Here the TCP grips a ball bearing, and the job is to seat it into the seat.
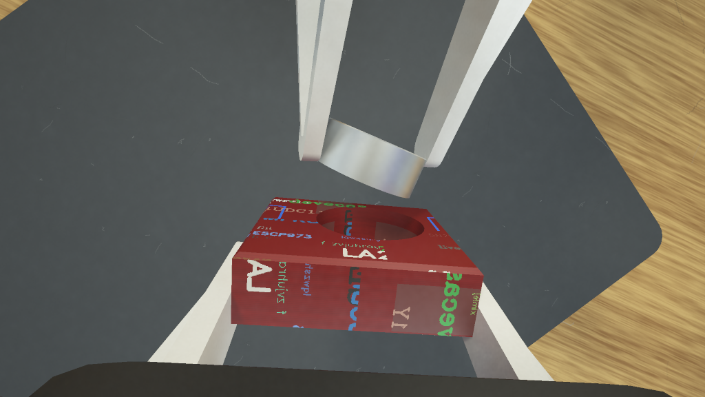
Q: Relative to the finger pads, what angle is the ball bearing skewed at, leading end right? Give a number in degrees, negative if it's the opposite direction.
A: -18
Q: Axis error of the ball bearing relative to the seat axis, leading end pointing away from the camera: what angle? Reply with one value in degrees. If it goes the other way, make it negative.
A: -4
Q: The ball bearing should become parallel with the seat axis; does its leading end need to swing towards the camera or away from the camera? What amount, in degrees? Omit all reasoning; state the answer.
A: Away, 4°
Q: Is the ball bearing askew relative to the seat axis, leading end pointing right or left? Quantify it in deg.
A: Left, 18°
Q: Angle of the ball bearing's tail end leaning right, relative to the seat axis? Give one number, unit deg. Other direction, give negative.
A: 18
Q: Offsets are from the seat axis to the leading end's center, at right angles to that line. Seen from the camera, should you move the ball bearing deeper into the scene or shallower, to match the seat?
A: Shallower
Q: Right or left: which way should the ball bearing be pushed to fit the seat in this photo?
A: It should be pushed to the right.
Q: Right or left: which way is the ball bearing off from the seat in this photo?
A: It's off to the left.
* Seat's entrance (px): (370, 221)
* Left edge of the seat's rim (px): (316, 215)
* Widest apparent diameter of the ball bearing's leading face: 104 px
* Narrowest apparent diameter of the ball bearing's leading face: 11 px
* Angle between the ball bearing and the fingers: 32°
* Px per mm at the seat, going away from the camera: 0.9
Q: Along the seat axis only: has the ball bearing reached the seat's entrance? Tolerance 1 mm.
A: No
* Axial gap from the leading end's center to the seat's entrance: 12.7 mm
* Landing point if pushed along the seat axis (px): (358, 216)
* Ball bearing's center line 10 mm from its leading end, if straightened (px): (365, 143)
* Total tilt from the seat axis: 18°
